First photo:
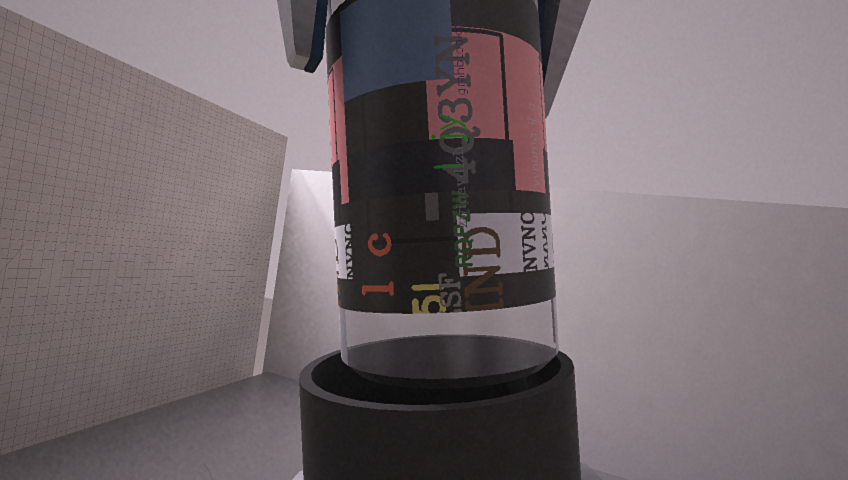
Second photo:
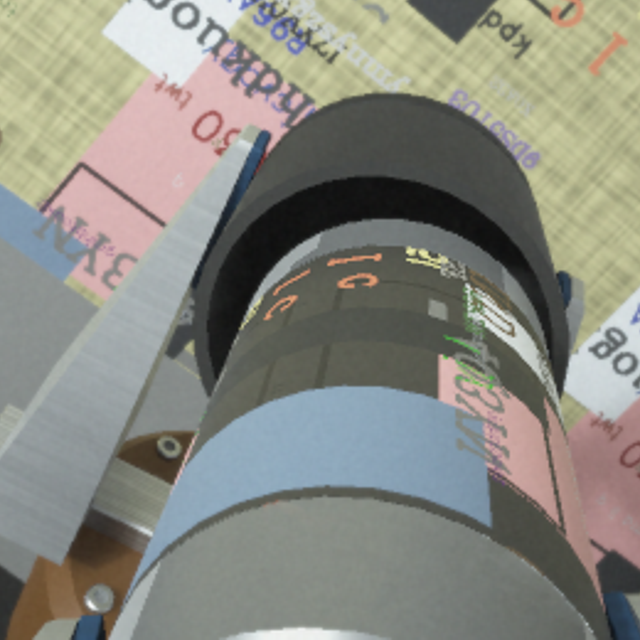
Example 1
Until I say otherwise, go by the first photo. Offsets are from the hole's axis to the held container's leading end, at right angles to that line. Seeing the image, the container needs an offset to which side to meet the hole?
The left
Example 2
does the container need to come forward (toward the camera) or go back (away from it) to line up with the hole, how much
back, 0.6 mm
